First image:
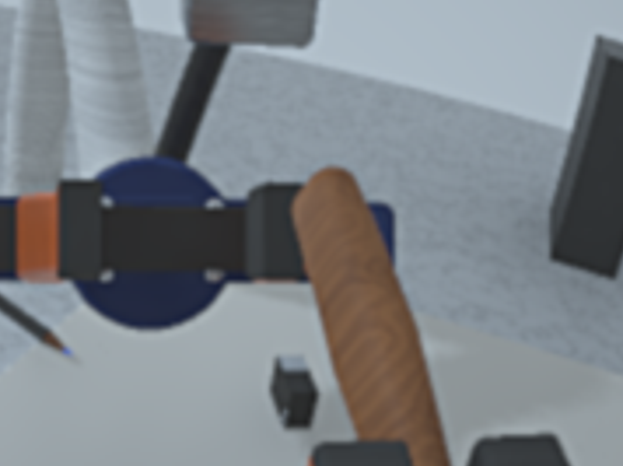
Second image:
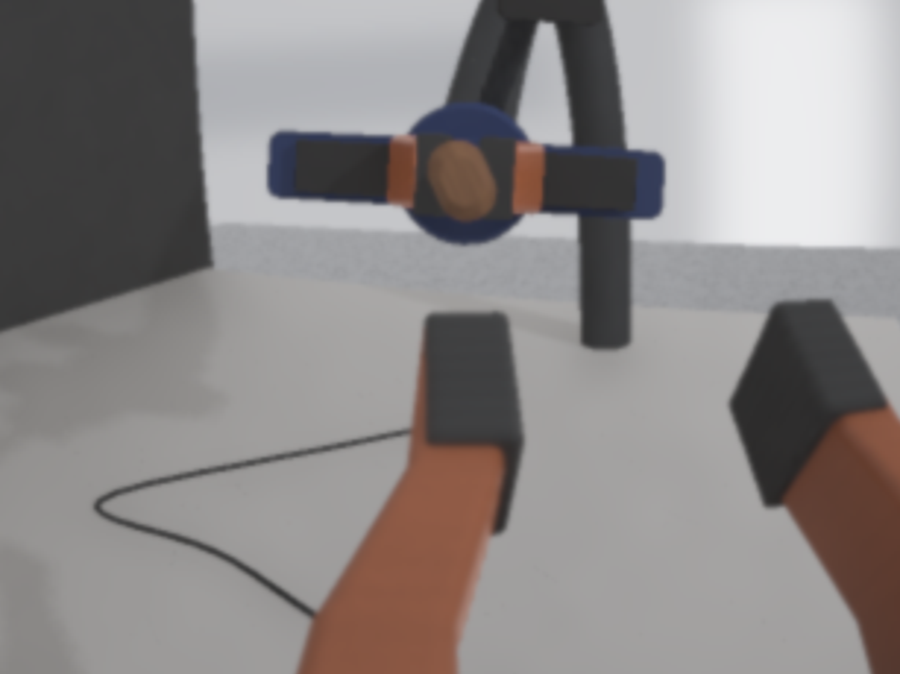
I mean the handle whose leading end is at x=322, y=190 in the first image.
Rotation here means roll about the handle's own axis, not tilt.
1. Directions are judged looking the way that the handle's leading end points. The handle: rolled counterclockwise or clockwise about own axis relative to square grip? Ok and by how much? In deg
27° clockwise
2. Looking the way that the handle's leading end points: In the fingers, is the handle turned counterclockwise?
no
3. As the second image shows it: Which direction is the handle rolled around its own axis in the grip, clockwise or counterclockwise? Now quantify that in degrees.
27° counterclockwise
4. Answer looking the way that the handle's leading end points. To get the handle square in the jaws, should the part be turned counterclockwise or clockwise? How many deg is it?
27° counterclockwise
